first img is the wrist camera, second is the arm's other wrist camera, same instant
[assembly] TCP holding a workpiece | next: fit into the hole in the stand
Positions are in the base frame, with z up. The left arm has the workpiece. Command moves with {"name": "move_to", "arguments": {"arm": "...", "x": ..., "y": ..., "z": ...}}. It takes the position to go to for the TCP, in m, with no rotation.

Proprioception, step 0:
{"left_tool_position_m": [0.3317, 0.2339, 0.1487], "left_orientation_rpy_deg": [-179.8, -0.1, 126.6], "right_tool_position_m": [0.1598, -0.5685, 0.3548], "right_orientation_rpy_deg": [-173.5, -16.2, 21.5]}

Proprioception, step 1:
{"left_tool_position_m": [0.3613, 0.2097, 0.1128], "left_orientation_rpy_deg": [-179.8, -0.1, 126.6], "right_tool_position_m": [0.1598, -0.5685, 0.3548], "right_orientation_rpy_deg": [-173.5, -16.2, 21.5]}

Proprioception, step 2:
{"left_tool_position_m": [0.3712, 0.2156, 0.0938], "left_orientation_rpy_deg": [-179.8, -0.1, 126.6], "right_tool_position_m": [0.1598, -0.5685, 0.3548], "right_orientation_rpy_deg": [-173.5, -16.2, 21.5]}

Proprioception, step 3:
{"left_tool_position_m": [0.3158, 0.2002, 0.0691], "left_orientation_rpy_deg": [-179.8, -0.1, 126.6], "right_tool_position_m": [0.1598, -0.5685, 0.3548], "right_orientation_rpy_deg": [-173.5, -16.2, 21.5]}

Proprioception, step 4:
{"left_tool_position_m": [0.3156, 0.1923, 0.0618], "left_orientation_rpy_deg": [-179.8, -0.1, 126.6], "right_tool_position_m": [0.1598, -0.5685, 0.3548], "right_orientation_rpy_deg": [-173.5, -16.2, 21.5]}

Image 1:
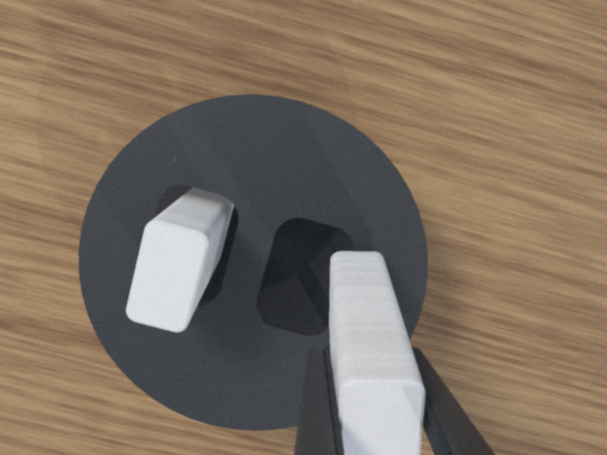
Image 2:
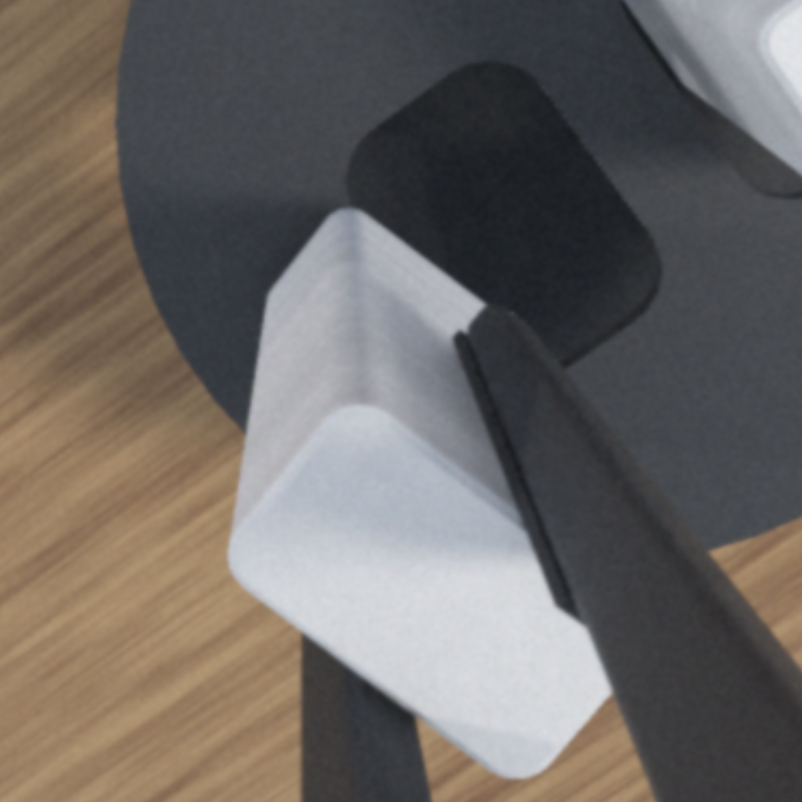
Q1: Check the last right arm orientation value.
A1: [-173.5, -16.2, 21.5]
